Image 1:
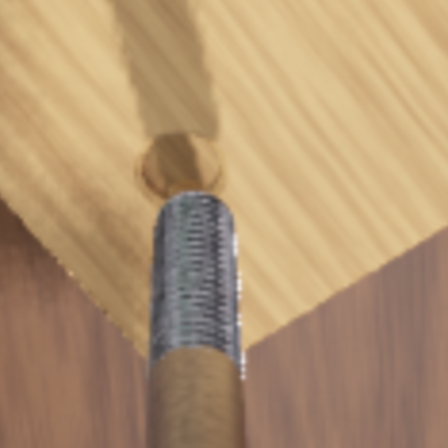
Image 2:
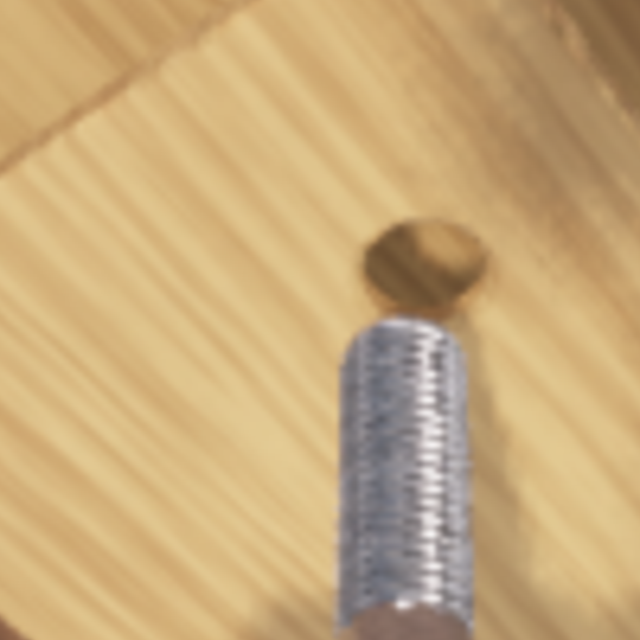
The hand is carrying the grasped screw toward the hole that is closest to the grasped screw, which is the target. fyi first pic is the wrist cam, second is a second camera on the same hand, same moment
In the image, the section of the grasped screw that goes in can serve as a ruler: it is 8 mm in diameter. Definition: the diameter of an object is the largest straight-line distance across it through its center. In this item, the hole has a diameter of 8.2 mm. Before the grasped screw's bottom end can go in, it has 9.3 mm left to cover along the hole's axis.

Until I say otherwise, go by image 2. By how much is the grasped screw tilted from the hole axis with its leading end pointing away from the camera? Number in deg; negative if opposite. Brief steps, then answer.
Leading end at [403, 364]
20 mm back along its center line: [404, 590]
If it were straight, that would be at [405, 590]
The difference has a component of 0.3 px toward the camera
At about 12.75 px/mm, that's 0.3 / 12.75 = 0.0 mm
Its tail end leans asin(0.0 / 20) = 0° that way
Answer: 0
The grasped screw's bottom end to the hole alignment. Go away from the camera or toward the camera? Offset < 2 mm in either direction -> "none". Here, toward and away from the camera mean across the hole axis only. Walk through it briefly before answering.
Image 2: leading end at [403, 364], hole at [424, 280]
Image 1: leading end at [194, 224], hole at [181, 171]
Let g be the gap along the axis, d the offset away from image 2's camera, and s the offset to the right in image 2
s ≈ -1.4 mm
In image 2 it looks 5.1 mm out along the axis: 0.6 g + 0.8 d + 0.01 s = 5.1
In image 1 it looks 5.0 mm out along the axis: 0.48 g - 0.87 d + 0.04 s = 5.0
Solving: g = 9.4 mm, d = -0.6 mm
Answer: none
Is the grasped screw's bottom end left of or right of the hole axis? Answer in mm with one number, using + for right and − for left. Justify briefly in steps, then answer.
Leading end at [403, 364], hole at [424, 280]
Gap along the axis ≈ 9.3 mm
Pushed straight in, it lands at [402, 271]
Its miss has a component of 21.4 px left
Scale that way ≈ 15.5 px/mm
Offset = 21.4 / 15.5 = 1.4 mm
Answer: -1.4
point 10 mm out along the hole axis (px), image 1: [180, 222]
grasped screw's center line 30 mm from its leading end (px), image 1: [195, 428]
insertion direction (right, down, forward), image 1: [0.00, -0.36, 0.93]
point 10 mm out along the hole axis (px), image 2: [425, 380]
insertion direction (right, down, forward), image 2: [0.00, -0.78, 0.63]
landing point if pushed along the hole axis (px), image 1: [194, 177]
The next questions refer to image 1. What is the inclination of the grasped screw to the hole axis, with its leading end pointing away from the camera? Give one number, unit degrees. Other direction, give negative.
0
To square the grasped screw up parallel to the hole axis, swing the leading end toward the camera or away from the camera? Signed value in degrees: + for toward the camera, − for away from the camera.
0
